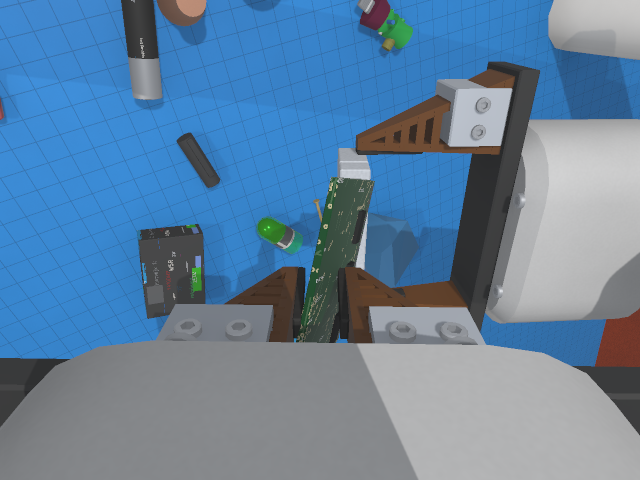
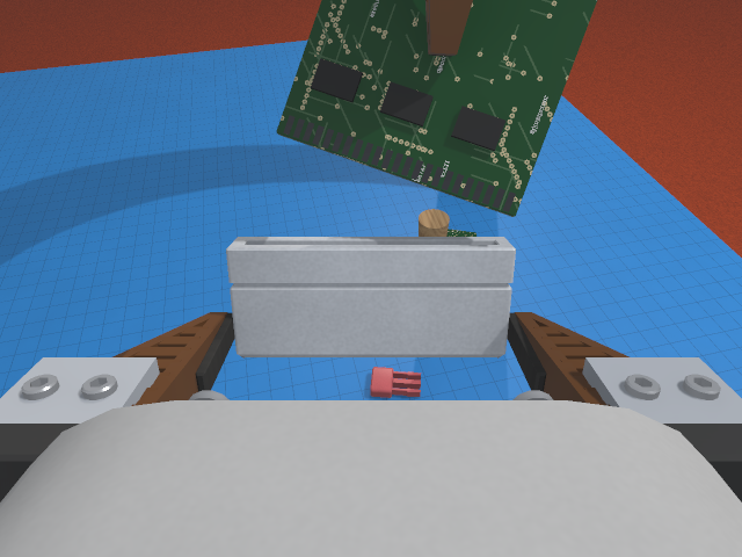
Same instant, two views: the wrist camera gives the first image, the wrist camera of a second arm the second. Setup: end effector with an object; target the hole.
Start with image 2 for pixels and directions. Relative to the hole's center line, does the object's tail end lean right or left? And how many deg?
Right, 19.6 degrees
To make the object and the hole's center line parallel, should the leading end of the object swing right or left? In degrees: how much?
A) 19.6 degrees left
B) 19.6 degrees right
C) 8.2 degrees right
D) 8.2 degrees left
B
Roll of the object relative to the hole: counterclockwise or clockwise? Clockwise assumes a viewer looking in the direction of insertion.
Clockwise
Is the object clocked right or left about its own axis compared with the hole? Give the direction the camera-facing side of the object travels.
Left
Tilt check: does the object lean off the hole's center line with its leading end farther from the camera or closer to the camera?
Closer
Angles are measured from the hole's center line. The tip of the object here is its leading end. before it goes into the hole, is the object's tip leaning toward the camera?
yes
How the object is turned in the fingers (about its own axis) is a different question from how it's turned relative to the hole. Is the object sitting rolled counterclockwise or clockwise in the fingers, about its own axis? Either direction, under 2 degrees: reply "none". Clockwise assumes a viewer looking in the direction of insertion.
Clockwise
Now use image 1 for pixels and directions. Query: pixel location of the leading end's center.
(353, 261)
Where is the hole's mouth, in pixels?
(351, 252)
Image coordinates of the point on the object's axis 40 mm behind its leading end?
(315, 294)
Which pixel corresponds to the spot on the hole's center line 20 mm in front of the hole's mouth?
(355, 287)
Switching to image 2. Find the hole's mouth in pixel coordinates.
(370, 241)
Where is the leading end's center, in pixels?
(393, 174)
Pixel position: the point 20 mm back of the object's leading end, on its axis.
(430, 73)
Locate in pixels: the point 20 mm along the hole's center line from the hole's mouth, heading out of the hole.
(370, 137)
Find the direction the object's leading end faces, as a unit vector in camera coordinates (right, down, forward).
[-0.34, 0.94, 0.06]
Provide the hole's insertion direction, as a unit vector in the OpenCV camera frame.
[0.00, 0.94, 0.34]
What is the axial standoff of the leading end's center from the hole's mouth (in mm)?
13.1 mm
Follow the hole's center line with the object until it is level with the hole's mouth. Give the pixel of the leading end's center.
(392, 241)
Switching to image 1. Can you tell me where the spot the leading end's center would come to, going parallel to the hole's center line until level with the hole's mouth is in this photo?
(351, 240)
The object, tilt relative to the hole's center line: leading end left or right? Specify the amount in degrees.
Right, 12.1 degrees
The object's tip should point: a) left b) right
a
